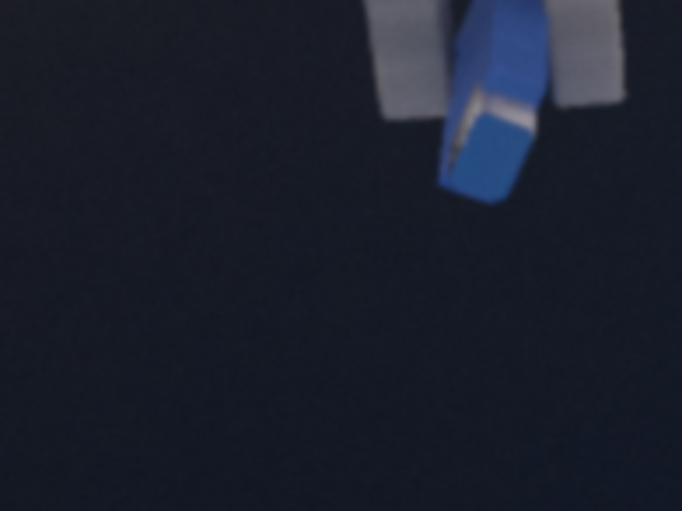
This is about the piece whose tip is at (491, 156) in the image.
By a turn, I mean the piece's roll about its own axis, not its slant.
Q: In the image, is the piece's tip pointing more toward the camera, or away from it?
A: toward
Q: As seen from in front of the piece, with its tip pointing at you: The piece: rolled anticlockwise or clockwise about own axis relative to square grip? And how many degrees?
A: clockwise, 27 degrees
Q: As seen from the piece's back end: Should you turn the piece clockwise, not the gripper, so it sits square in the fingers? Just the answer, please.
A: yes
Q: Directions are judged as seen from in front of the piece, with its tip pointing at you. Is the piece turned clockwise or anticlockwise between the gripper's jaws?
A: clockwise
